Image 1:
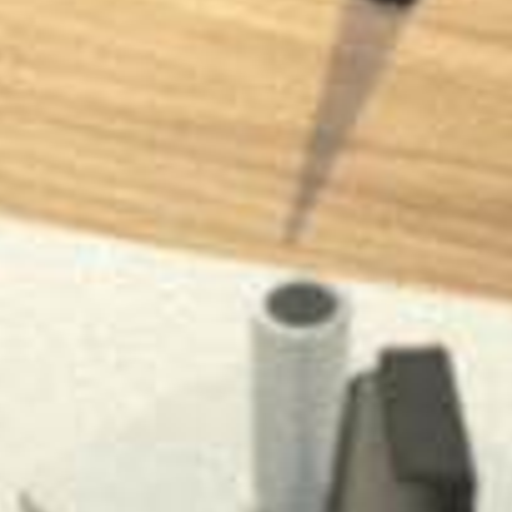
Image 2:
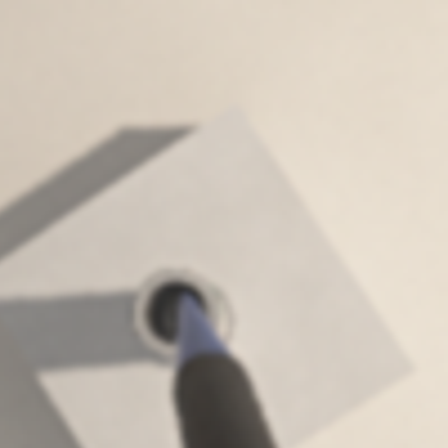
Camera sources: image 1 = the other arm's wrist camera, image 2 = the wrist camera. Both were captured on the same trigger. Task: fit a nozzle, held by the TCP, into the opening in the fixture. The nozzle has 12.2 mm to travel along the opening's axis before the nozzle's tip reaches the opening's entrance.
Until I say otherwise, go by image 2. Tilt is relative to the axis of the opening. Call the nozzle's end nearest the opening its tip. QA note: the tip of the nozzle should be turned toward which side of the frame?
Right

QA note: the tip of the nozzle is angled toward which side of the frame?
Left

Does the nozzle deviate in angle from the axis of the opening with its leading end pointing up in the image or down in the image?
up

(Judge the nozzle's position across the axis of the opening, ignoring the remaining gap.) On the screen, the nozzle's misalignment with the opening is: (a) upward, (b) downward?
(a) upward

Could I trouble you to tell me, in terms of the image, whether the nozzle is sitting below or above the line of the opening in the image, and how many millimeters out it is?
Above, 2 mm

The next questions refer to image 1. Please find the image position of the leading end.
(288,243)

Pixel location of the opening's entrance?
(301,304)

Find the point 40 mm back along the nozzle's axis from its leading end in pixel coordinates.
(362,44)

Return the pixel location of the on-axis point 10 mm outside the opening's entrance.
(301,262)

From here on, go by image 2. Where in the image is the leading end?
(186,299)

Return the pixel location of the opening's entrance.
(176,312)

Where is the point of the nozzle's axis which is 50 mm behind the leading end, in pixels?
(211,388)

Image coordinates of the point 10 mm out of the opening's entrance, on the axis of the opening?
(172,310)

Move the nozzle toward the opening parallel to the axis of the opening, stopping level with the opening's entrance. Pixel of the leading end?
(189,303)

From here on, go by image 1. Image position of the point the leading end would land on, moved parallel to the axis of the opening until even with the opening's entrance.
(287,295)
